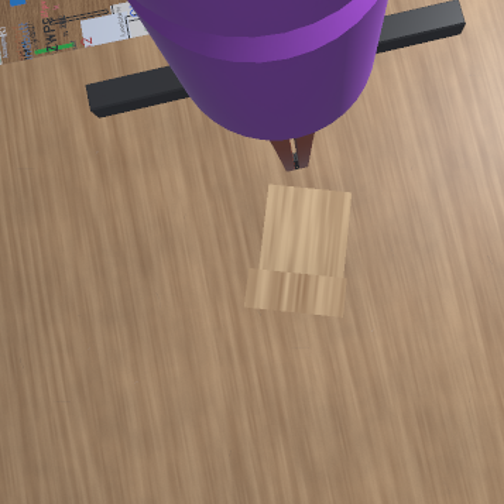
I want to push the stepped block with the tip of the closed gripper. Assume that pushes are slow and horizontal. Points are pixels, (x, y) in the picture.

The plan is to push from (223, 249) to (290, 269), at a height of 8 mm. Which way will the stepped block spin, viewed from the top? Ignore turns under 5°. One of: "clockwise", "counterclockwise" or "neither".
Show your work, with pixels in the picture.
In the picture, it goes mostly right.
The center of mass is at (300, 269).
The push's line passes through the center of mass.
Pushing right, through the center of mass, slides it with almost no turn.
Answer: neither
